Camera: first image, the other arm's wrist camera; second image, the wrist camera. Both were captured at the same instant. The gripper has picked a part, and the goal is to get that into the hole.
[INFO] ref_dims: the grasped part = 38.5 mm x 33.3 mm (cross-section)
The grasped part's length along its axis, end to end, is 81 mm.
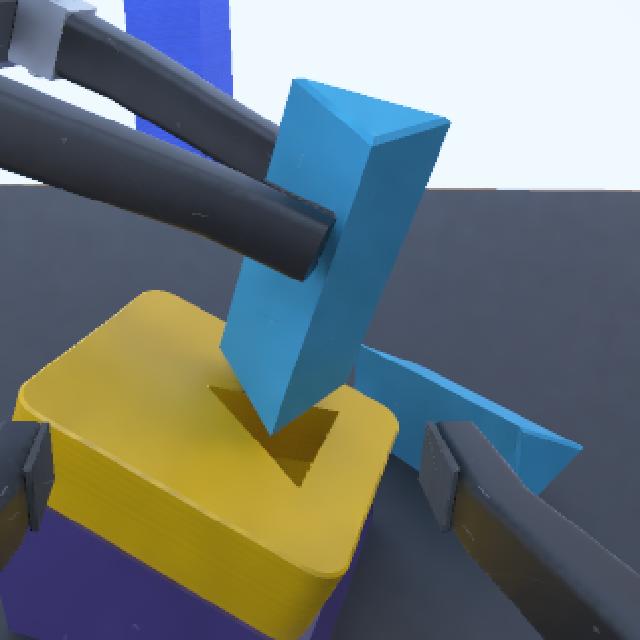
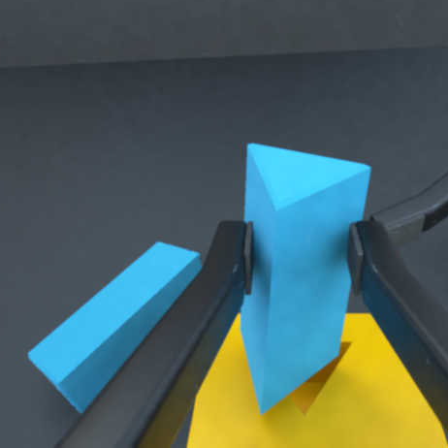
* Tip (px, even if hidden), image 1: (277, 389)
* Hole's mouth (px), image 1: (282, 426)
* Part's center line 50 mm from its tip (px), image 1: (331, 232)
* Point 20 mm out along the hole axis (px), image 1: (310, 369)
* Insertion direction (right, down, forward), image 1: [-0.31, 0.78, 0.55]
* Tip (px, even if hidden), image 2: (279, 366)
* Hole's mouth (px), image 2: (301, 363)
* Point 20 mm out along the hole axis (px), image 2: (302, 320)
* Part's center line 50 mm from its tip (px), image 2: (290, 254)
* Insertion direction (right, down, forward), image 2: [0.00, 0.91, 0.41]
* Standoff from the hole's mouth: 4.6 mm
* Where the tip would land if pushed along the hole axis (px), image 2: (279, 375)
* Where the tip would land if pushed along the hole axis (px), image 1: (272, 402)

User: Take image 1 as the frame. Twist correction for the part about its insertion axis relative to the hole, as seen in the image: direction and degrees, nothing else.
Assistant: counterclockwise 16°

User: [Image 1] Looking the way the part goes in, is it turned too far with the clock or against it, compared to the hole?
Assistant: With it

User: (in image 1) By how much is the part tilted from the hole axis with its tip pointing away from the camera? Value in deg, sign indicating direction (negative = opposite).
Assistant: +3

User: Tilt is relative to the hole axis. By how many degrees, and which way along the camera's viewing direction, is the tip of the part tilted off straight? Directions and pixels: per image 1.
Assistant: 3° away from the camera

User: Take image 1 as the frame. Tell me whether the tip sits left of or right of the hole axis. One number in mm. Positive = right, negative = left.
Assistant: -5.6

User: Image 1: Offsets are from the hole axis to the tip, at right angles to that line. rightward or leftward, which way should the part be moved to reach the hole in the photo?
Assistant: rightward

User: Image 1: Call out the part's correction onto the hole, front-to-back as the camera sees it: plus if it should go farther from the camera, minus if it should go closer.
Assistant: -8.6 mm

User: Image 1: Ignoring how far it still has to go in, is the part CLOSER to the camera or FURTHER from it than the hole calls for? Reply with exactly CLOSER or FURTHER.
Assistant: FURTHER

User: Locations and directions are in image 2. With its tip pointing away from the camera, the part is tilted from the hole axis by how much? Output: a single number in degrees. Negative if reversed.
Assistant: +5

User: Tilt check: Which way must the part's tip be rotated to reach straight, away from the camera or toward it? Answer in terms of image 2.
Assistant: The tip must be rotated 5° toward the camera.
